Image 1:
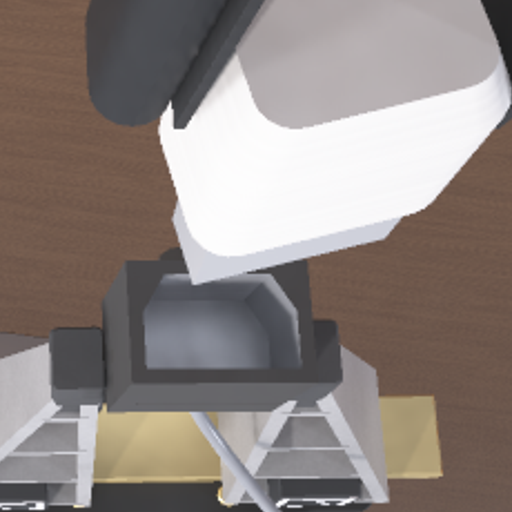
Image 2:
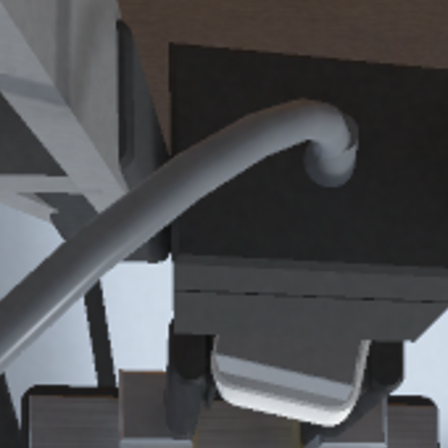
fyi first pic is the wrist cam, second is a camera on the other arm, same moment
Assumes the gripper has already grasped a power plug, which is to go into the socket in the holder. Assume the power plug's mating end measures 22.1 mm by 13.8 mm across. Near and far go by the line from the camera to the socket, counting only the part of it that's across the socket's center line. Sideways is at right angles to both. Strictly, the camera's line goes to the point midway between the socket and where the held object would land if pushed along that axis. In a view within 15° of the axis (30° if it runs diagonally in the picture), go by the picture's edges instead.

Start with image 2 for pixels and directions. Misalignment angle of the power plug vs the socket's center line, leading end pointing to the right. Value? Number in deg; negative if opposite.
-4
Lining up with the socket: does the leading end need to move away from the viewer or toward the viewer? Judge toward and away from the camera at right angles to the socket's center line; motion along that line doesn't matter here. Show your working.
Image 2: leading end at (293, 327), socket at (296, 253)
Image 1: leading end at (269, 207), socket at (220, 320)
Let g be the gap along the axis, d the offset away from image 2's camera, and s the offset to the right in image 2
s ≈ 3.3 mm
In image 2 it looks 10.5 mm out along the axis: 0.33 g - 0.94 d + 0.04 s = 10.5
In image 1 it looks 13.2 mm out along the axis: 0.33 g + 0.35 d - 0.88 s = 13.2
Solving: g = 44.1 mm, d = 4.4 mm
=> Toward
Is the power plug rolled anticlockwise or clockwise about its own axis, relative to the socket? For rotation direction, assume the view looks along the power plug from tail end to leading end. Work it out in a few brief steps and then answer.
Across its leading end, its midline runs from (223, 310) to (362, 344)
Matched to the socket, that would run from (222, 326) to (363, 328)
So it's rolled about 13° anticlockwise
=> Anticlockwise
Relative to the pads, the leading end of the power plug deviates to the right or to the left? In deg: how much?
Left, 7 deg
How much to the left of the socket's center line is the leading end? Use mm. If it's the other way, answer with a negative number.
-3.3
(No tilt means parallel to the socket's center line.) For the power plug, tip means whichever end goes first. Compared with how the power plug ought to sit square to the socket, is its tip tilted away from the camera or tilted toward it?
Toward it
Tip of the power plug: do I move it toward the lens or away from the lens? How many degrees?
Away from the lens, 4°
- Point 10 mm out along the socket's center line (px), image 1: (237, 303)
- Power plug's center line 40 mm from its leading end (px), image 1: (354, 41)
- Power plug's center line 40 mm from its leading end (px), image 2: (289, 371)
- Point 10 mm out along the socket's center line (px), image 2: (286, 279)
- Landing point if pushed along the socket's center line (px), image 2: (336, 233)
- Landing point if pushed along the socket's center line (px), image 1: (188, 303)
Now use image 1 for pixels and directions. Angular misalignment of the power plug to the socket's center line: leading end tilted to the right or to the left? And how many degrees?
Right, 5 deg
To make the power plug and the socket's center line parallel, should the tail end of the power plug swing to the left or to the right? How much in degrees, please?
Right, 5 deg
